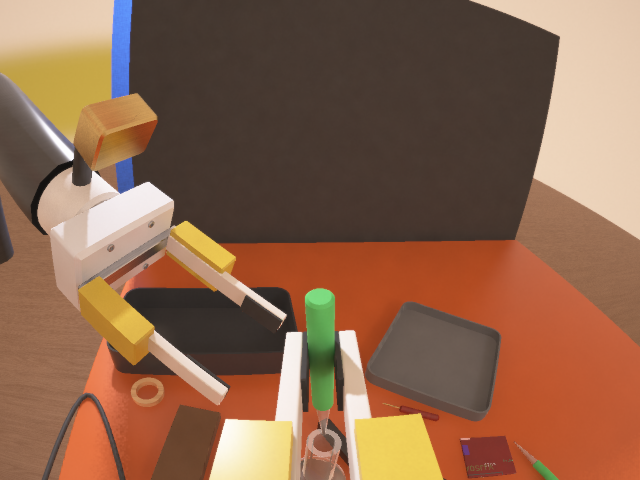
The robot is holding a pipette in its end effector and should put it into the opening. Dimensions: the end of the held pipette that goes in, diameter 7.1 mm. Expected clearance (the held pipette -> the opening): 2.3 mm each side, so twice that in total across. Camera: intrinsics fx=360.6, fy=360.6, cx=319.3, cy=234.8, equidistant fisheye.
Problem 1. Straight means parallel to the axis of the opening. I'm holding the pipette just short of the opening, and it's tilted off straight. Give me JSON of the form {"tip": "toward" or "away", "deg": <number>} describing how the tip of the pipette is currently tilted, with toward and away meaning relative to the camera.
{"tip": "away", "deg": 9.2}

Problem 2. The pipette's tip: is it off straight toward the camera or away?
Away, by 9.2°.

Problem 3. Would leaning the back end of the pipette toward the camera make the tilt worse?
Yes

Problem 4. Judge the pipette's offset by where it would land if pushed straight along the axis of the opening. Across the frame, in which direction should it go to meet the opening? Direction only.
right

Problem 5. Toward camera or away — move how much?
1.8 mm toward the camera.

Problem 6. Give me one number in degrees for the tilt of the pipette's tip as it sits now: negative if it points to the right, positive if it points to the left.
-4.9°
